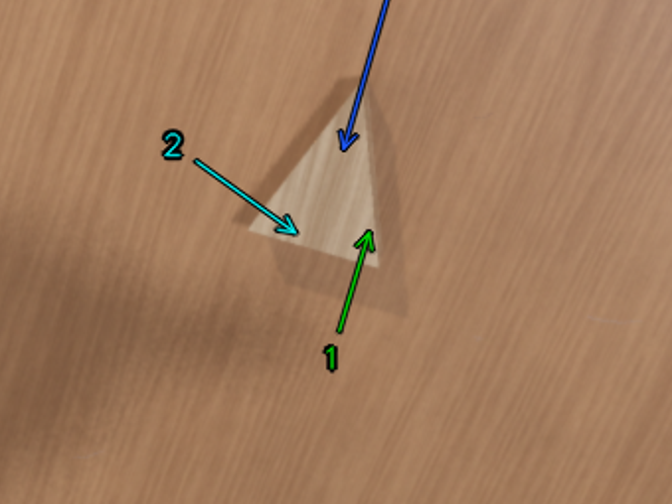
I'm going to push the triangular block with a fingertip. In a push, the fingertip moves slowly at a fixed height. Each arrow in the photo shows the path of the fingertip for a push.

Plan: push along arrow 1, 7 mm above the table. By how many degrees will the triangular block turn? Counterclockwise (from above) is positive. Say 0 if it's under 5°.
27
